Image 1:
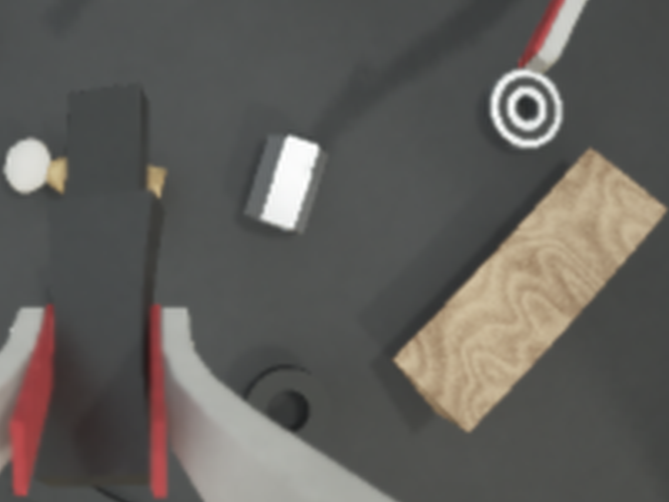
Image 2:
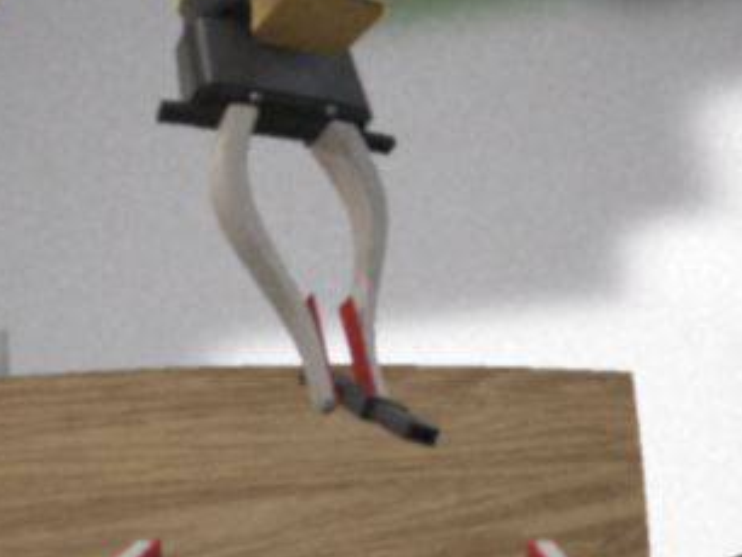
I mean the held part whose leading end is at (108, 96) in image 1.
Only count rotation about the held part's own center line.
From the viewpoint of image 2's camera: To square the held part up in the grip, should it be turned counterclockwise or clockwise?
counterclockwise
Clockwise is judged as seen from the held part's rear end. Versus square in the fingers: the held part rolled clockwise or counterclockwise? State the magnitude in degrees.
counterclockwise, 15°
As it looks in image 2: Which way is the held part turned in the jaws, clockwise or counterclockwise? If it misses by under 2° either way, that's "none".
clockwise
